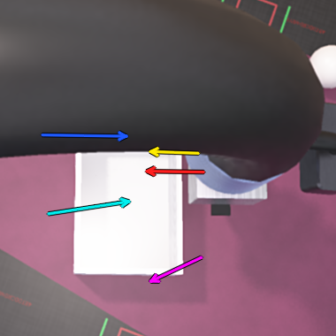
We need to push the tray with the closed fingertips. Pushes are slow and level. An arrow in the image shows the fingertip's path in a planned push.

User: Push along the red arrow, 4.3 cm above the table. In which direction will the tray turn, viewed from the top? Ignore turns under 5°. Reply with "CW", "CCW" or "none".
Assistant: CCW
